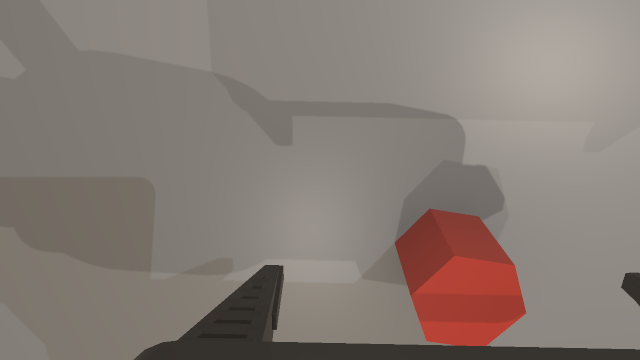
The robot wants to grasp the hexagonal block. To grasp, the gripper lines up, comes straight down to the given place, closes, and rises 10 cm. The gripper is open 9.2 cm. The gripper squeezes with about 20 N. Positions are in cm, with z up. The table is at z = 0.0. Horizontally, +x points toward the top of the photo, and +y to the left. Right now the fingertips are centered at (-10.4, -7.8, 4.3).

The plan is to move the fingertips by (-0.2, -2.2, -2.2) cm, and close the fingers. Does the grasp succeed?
No
